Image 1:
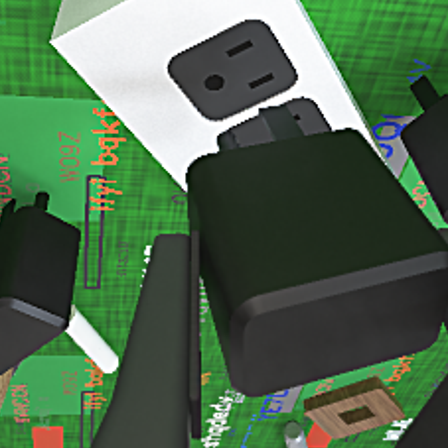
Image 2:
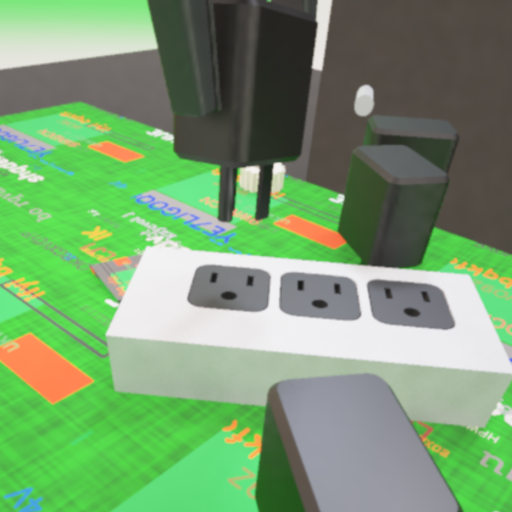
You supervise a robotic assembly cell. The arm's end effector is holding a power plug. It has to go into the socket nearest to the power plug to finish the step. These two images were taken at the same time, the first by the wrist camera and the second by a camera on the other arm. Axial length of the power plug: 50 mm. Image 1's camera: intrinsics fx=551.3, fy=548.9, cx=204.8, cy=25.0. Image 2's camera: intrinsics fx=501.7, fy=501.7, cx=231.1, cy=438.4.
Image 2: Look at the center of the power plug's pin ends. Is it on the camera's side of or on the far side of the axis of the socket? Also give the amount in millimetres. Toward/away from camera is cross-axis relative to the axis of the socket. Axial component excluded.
0.9 mm to the far side
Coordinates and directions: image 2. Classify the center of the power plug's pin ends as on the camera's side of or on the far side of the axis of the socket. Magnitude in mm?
0.9 mm to the far side
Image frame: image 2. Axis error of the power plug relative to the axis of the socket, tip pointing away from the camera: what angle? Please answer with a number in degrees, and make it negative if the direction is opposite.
-11
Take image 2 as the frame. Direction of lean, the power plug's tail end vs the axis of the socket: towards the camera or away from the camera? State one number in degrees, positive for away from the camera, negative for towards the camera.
11
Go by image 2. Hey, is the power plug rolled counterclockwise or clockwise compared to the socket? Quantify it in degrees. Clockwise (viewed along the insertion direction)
29° clockwise
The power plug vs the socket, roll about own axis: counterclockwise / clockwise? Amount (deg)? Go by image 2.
29° clockwise
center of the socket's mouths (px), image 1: (233, 73)
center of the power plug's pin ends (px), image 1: (249, 133)
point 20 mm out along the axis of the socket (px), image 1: (243, 125)
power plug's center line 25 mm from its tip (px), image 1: (289, 213)
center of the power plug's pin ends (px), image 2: (235, 218)
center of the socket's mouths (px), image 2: (230, 286)
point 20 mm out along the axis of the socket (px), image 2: (233, 228)
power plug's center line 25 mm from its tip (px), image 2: (242, 123)
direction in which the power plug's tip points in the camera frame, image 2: [-0.07, 0.81, 0.58]
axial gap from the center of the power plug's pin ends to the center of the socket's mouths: 22.8 mm
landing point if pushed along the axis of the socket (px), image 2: (232, 285)
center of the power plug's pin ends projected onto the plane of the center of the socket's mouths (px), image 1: (237, 73)
